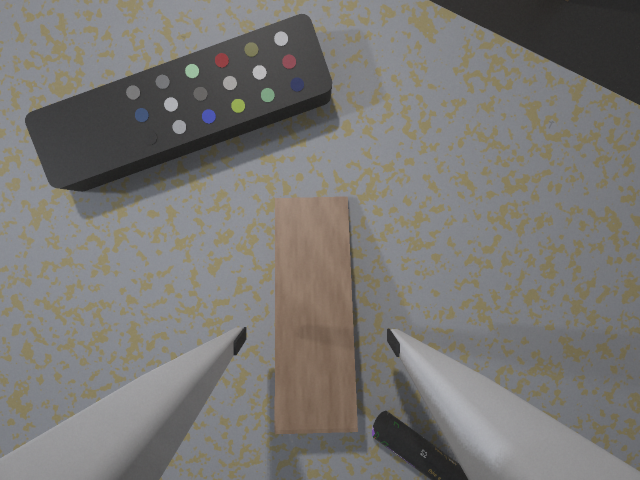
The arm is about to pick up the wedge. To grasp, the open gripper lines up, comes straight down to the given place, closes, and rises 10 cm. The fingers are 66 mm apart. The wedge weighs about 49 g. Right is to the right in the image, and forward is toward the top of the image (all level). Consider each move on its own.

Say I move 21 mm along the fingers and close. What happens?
It's held firmly, and lifts cleanly.

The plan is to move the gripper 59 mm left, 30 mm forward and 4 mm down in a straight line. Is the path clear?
Yes.

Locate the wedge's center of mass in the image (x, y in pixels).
(314, 333)
